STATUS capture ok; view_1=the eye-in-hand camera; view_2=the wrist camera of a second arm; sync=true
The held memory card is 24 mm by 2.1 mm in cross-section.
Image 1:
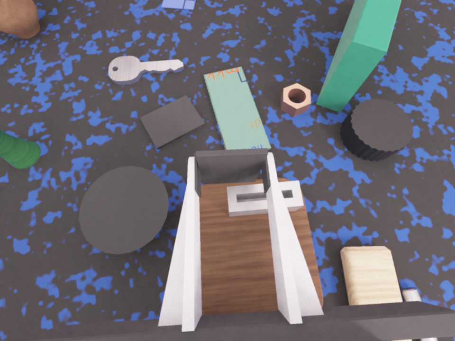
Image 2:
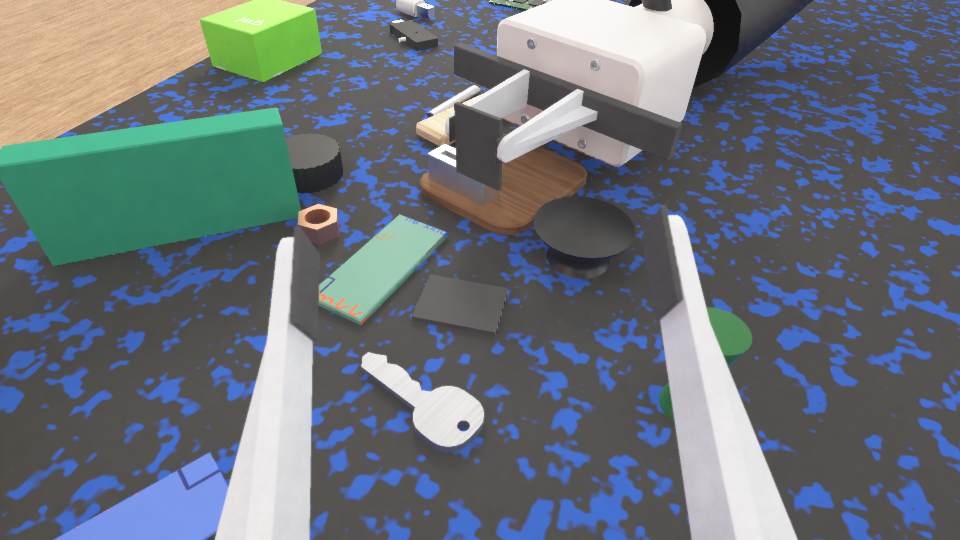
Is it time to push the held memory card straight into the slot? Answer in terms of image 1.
No. Swing the held memory card's top 2.1° left, pivoting on its lower end. Shift the held memory card 1.73 cm right and 0.28 cm toward the camera. Then slide it straight in.
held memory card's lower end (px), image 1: (229, 181)
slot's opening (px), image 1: (264, 196)
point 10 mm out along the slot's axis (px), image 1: (267, 190)
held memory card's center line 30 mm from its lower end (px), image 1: (232, 154)
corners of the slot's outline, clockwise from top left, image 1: (236, 194), (291, 189), (293, 197), (236, 202)
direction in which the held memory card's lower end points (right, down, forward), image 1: [-0.03, 0.34, 0.94]
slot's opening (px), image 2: (463, 161)
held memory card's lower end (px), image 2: (478, 180)
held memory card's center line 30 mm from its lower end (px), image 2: (478, 115)
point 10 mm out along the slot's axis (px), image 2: (464, 141)
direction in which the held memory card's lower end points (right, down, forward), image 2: [0.00, 0.76, 0.65]
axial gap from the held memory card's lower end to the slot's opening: 0.06 cm
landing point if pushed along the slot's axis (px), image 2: (478, 181)
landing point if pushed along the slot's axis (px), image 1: (229, 181)
